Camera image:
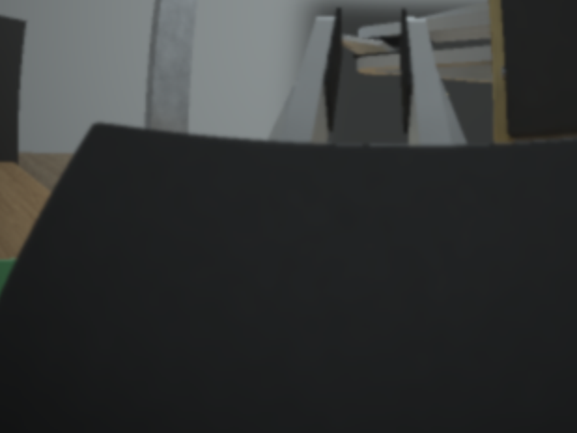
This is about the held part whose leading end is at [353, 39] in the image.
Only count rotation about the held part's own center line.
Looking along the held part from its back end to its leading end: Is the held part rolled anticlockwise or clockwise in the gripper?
Anticlockwise

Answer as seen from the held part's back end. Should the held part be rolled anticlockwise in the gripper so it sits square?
No
